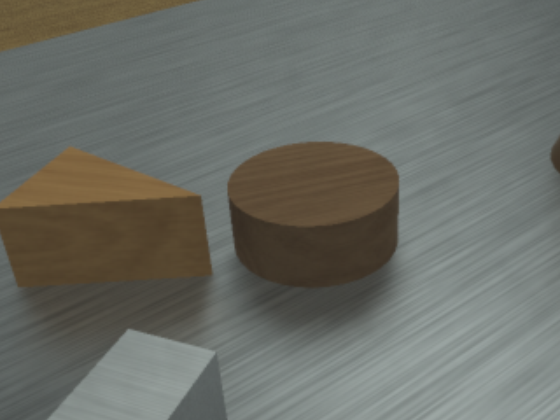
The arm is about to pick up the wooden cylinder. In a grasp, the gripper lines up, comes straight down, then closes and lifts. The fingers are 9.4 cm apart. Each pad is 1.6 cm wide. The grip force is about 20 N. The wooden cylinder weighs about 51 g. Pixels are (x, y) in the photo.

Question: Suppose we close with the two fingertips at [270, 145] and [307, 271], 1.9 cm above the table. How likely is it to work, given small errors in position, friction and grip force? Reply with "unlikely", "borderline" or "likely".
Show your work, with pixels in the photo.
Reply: Way in: clear.
The fingers overlap it by 0.7 cm from their tips.
Width at the pads: 6.3 cm
Once gripped, the pads press on it about 5° from head-on.
Weight: about 51 g
Center of mass: [314, 209], 1.0 cm horizontally from the middle of where it's gripped
The pads can hold that.
Answer: likely
